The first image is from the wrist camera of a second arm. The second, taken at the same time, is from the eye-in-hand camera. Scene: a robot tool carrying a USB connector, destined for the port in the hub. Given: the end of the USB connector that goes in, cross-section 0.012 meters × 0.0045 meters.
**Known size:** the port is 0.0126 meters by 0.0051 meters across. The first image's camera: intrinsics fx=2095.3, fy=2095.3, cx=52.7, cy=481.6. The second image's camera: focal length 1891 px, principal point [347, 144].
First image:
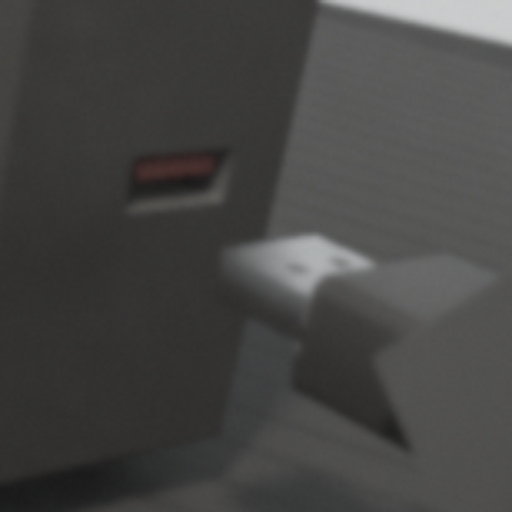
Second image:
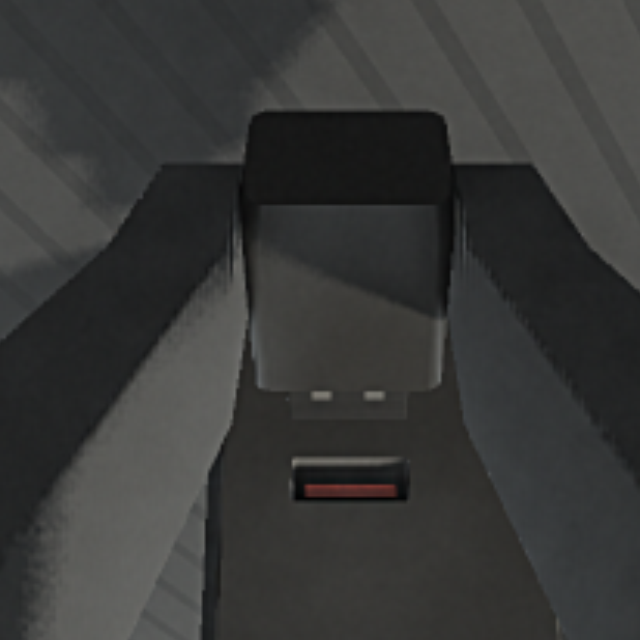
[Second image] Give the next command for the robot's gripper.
Shift the USB connector 3.8 mm toward the camera. Then push it straight in.

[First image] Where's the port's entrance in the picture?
[179, 179]

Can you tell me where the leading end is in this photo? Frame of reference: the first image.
[264, 266]

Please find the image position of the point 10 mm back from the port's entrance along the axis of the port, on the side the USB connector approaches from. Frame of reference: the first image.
[260, 219]

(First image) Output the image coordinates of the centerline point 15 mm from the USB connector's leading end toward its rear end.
[396, 332]

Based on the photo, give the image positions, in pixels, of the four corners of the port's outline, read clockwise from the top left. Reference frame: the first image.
[134, 156], [234, 147], [222, 201], [122, 213]

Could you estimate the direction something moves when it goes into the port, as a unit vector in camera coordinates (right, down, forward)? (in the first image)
[-0.65, -0.43, 0.63]

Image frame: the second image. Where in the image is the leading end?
[347, 400]

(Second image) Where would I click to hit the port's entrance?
[350, 479]

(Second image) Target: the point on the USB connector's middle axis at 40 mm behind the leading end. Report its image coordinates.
[347, 192]

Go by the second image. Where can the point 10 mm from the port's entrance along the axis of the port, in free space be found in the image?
[350, 439]

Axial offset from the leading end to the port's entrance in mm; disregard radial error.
11.3 mm

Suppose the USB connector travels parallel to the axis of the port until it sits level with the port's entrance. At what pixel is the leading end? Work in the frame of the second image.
[347, 446]

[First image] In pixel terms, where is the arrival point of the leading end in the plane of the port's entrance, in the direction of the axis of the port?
[173, 220]

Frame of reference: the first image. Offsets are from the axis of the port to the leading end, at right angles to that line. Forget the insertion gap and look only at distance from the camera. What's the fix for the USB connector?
Move it toward the camera.

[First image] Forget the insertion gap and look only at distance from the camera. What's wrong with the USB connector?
Too far from the camera.
